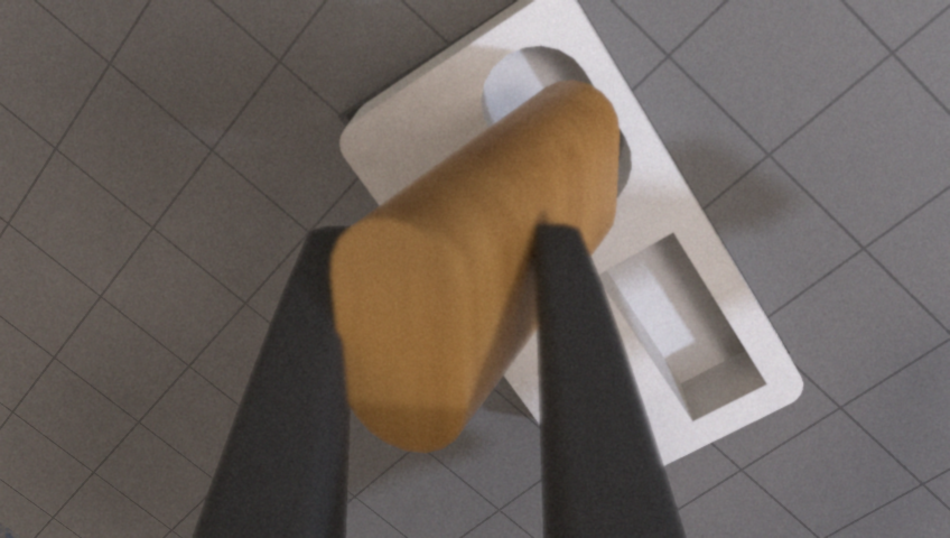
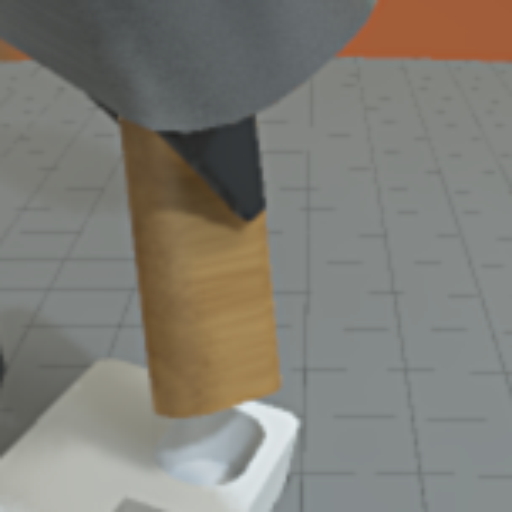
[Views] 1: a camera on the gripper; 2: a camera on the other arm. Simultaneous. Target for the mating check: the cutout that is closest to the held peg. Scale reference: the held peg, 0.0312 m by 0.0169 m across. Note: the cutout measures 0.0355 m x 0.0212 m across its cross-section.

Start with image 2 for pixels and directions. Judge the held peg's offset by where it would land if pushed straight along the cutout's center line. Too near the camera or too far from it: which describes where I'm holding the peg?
Too near the camera.

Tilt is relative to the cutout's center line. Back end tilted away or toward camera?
away

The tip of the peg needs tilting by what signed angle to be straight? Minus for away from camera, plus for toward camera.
-13°

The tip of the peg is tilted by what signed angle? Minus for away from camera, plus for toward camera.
+13°

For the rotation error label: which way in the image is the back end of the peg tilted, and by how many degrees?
Left, 15°

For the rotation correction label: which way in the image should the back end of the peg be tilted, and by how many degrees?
Right, 15°
